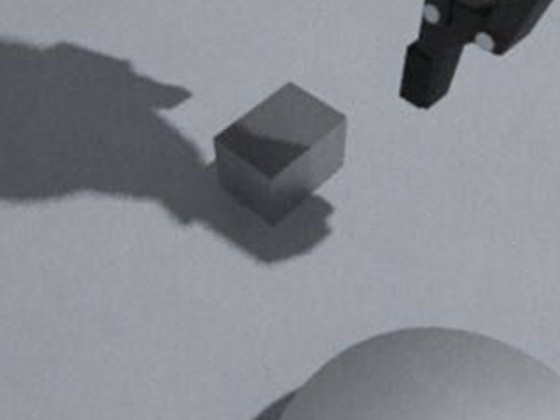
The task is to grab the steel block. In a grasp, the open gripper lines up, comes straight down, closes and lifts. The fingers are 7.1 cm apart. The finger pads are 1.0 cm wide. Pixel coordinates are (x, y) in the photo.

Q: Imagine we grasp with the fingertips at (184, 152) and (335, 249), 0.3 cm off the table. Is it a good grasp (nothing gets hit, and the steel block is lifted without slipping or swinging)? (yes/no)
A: yes
